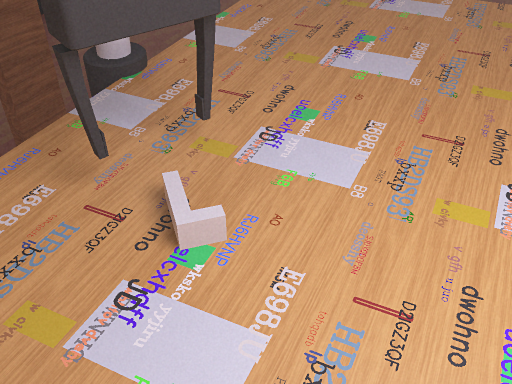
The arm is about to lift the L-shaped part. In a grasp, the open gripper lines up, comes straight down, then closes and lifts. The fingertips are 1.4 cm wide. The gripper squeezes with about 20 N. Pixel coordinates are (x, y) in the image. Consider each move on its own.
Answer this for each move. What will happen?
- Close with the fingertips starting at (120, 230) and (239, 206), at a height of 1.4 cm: It's held firmly, and lifts cleanly.
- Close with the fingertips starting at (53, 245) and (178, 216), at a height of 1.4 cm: A finger hits the L-shaped part on the way in.
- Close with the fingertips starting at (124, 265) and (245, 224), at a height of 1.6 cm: It slips out as the fingers close.
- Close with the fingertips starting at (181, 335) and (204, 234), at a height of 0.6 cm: A finger hits the L-shaped part on the way in.
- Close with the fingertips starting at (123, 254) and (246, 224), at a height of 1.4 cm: It slips out as the fingers close.
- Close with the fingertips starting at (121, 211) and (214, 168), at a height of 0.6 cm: It slips out as the fingers close.
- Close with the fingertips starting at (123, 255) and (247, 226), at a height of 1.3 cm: It slips out as the fingers close.
